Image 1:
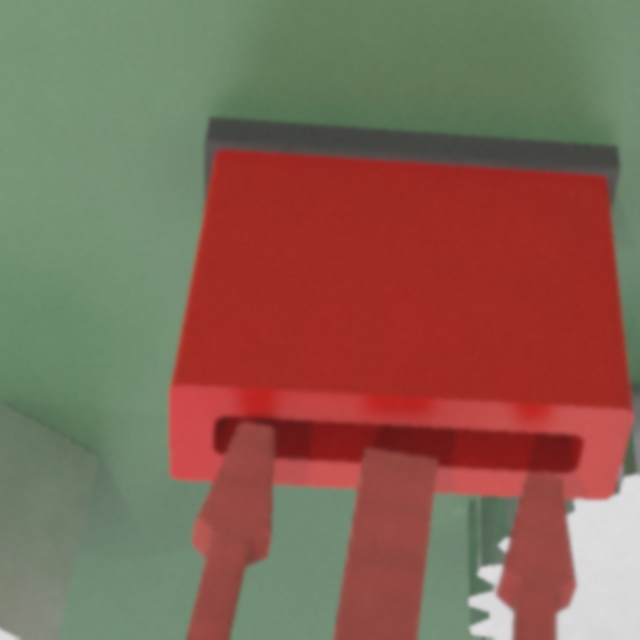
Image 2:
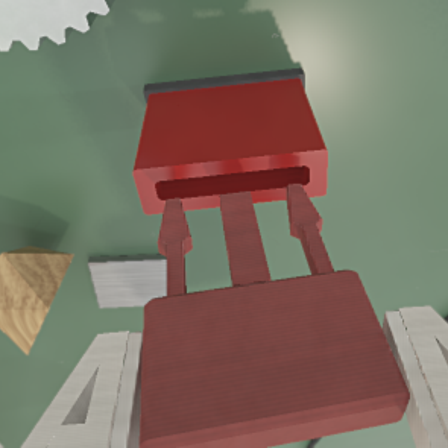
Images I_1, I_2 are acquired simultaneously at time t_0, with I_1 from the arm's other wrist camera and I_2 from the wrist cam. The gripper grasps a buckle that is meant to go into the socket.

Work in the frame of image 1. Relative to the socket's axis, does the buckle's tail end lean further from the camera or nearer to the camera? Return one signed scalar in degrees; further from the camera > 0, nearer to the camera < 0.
-1
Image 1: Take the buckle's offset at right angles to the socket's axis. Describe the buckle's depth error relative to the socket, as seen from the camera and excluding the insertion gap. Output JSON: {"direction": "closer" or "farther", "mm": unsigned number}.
{"direction": "closer", "mm": 1.5}
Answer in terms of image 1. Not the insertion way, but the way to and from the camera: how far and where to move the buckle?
1.5 mm farther from the camera
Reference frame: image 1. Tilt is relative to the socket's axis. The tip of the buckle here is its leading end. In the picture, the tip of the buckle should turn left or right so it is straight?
left
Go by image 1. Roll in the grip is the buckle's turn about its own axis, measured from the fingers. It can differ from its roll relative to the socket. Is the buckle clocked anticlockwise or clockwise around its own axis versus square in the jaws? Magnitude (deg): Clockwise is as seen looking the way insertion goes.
4 deg clockwise
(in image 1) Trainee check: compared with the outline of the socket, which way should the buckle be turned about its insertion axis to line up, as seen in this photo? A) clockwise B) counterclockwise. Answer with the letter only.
B
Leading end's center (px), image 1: (398, 465)
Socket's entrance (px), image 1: (399, 445)
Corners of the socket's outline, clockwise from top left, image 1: (213, 414), (586, 434), (577, 474), (212, 455)
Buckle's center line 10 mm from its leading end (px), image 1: (384, 569)
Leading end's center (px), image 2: (234, 198)
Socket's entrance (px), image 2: (233, 183)
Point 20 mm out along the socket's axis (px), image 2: (239, 265)
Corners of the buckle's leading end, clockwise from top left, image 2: (165, 199), (301, 183), (300, 198), (167, 214)
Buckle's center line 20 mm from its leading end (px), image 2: (251, 285)
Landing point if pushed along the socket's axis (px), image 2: (233, 188)
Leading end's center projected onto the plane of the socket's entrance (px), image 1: (399, 435)
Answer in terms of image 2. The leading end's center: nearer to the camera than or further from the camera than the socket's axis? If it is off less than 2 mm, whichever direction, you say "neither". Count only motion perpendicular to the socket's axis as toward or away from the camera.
neither
